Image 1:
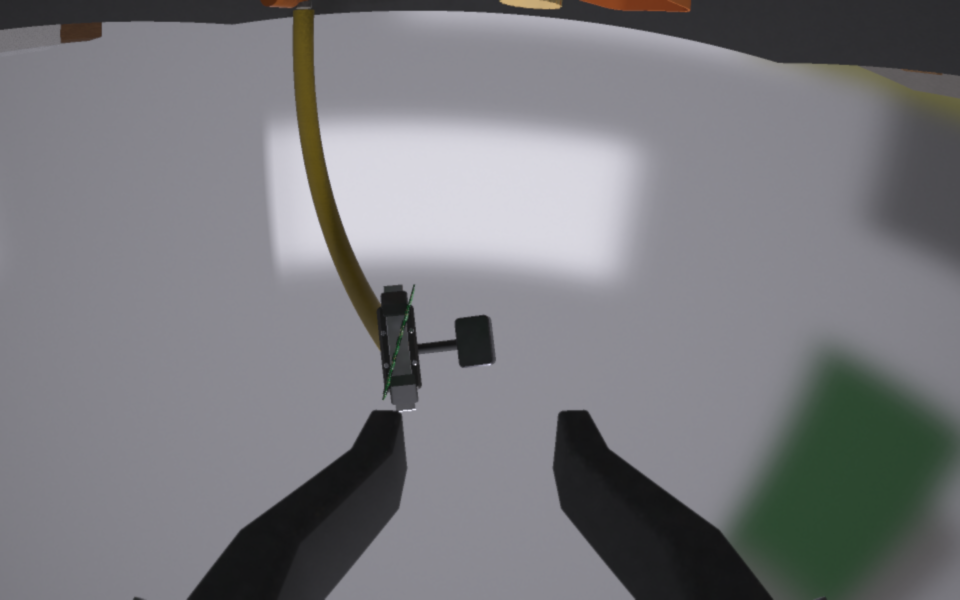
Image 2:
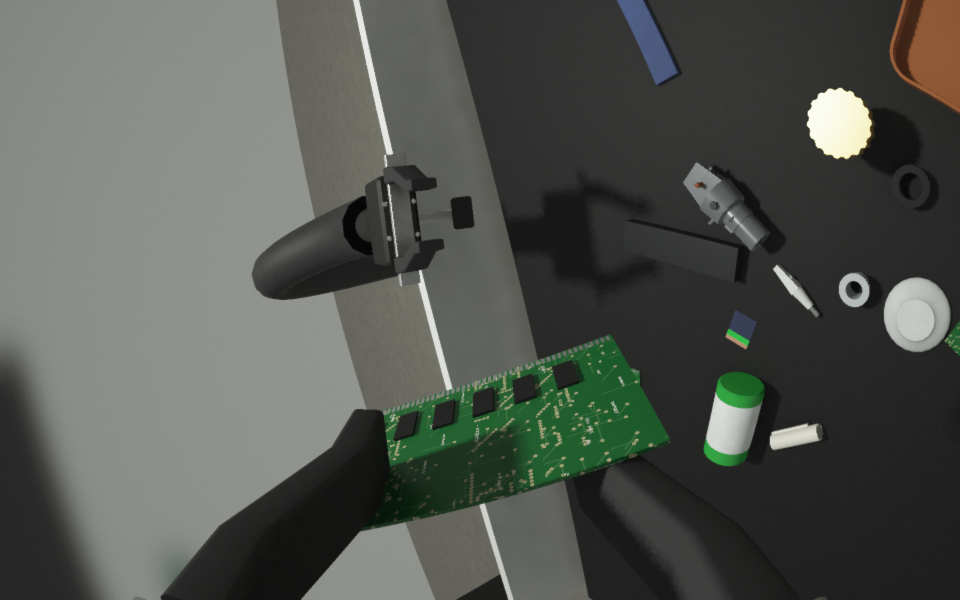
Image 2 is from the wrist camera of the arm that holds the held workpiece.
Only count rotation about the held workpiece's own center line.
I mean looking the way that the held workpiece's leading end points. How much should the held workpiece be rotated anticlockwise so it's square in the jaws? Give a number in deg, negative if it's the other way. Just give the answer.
-21

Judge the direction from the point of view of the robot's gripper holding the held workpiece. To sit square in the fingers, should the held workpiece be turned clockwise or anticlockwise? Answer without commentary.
clockwise

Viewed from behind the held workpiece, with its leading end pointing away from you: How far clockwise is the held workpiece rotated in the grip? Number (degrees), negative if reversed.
-21

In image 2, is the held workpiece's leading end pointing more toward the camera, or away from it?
away

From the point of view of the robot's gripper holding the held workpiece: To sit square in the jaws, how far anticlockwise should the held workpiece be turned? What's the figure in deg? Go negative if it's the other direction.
-21
